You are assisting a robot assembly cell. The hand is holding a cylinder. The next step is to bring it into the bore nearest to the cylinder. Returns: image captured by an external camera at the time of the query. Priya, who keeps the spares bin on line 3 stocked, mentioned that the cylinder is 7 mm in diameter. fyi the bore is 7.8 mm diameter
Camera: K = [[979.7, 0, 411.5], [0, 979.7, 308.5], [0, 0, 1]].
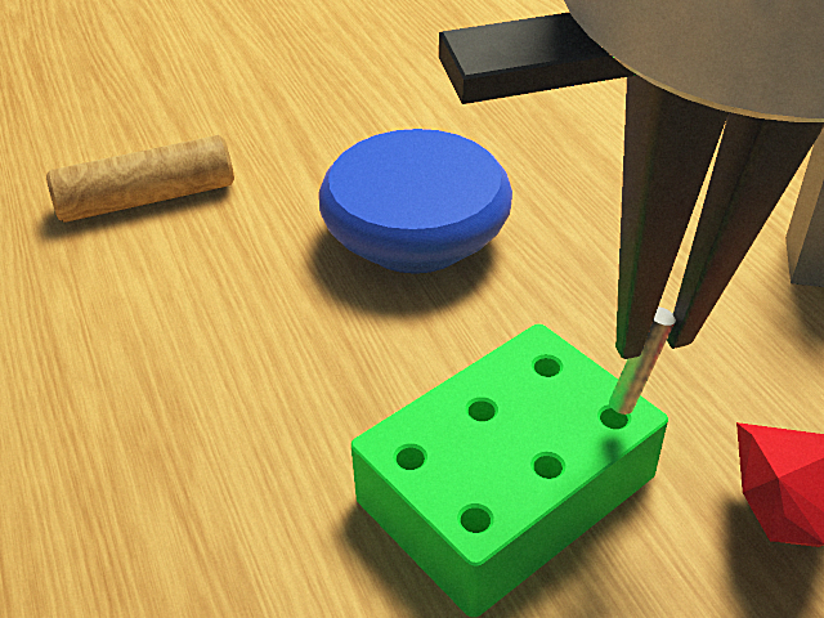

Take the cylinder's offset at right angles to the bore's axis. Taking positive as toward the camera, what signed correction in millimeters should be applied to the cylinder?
-4 mm
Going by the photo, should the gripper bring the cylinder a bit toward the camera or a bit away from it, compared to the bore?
A bit away from the camera, 4 mm.
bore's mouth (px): [614, 416]
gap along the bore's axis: 10 mm
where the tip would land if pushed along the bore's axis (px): [616, 428]
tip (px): [621, 404]
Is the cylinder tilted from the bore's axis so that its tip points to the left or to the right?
left
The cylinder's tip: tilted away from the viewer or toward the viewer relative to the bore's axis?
toward
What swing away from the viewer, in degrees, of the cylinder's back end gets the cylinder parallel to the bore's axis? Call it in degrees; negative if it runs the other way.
-6
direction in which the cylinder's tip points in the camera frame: [-0.19, 0.76, 0.63]
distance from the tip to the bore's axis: 4 mm
